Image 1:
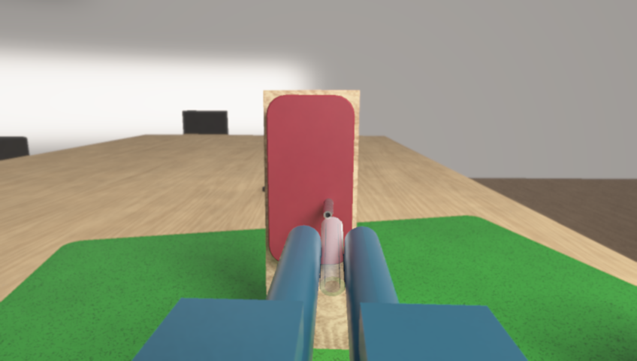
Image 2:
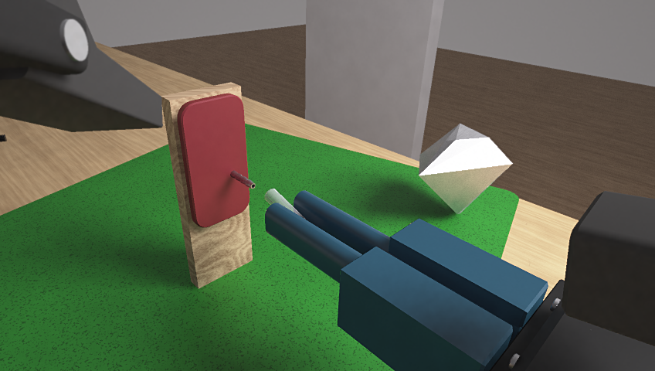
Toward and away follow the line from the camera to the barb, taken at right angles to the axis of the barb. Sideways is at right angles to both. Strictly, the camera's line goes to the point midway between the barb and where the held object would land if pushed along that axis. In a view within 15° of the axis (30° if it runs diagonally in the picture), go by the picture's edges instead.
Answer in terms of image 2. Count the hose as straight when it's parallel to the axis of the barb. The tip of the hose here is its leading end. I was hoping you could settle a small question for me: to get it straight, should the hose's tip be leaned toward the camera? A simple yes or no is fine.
No
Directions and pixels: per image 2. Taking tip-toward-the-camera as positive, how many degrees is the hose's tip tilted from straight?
12.4 degrees
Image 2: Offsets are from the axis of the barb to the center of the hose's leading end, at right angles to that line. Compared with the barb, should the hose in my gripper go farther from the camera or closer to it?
It should go closer to the camera.
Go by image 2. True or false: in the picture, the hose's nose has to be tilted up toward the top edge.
False
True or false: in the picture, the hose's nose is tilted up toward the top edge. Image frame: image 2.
True
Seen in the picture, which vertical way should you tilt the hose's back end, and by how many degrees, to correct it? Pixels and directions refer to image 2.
Up, 11.2°
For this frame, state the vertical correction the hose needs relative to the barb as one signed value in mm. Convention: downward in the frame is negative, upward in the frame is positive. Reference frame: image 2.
-1.0 mm
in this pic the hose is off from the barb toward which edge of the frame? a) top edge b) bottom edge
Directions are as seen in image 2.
a
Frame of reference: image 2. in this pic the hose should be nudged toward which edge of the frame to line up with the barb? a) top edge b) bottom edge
b
